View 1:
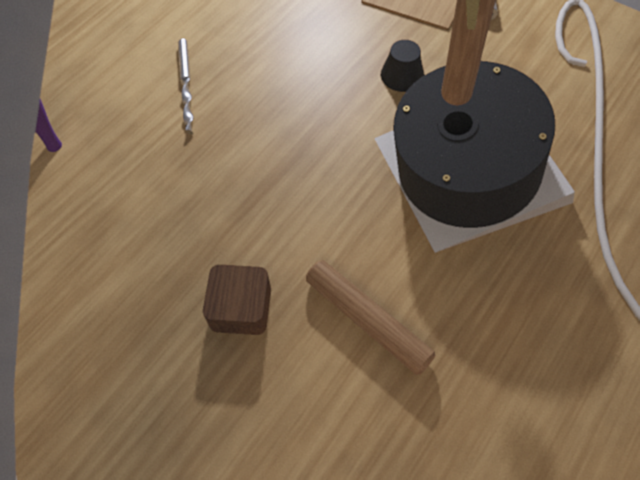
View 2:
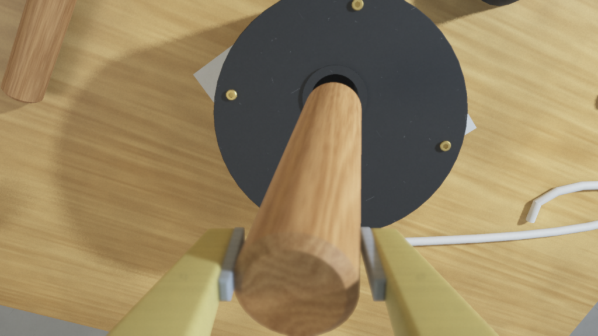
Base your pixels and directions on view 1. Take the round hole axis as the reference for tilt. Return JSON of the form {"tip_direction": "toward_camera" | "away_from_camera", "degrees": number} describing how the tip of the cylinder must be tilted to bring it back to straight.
{"tip_direction": "toward_camera", "degrees": 5.3}
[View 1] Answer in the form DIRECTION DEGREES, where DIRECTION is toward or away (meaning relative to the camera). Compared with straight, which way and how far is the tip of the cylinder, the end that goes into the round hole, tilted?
away 5.3
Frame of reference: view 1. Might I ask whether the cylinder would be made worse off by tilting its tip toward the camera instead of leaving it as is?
No
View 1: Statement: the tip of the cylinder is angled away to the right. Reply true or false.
false
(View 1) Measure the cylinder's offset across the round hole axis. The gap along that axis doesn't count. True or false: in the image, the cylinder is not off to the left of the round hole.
False
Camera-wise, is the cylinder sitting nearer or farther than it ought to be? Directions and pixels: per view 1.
nearer
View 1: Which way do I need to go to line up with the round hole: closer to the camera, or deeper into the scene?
Deeper into the scene.
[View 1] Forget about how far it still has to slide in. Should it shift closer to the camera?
No
